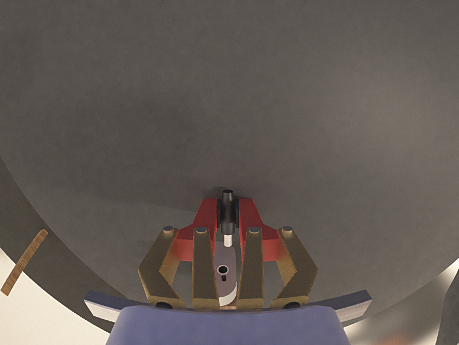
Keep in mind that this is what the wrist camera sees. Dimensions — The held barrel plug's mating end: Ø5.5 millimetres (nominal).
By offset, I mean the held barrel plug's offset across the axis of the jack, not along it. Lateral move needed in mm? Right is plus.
-4.5 mm
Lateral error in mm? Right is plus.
4.5 mm
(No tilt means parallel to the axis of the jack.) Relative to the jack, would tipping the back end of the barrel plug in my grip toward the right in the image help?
No
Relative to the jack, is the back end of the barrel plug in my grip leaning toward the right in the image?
Yes
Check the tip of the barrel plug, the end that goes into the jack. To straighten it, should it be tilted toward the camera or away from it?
Away from it
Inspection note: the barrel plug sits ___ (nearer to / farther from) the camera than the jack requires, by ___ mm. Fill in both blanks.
Farther from, 12.2 mm
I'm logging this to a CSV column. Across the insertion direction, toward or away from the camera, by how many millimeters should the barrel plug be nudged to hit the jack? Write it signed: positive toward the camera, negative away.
12.2
